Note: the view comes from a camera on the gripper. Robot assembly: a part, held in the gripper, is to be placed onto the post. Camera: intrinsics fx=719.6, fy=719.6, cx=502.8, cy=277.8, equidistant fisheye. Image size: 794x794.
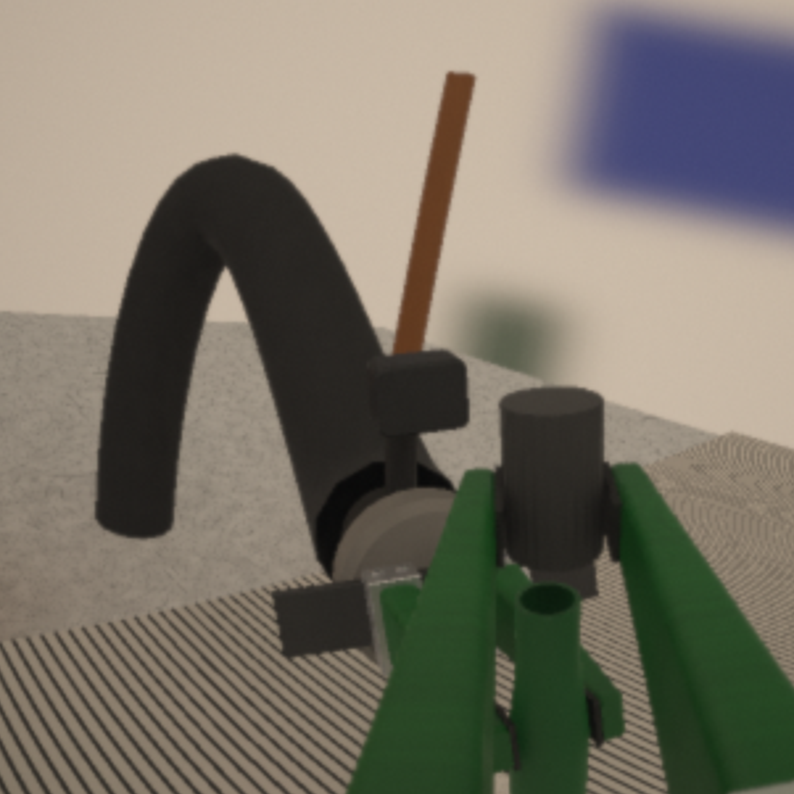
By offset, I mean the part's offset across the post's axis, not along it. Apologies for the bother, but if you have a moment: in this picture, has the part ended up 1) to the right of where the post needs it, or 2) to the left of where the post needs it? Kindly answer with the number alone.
1
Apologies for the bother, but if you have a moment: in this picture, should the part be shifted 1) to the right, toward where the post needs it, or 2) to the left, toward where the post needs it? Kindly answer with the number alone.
2
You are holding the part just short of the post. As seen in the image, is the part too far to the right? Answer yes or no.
Yes
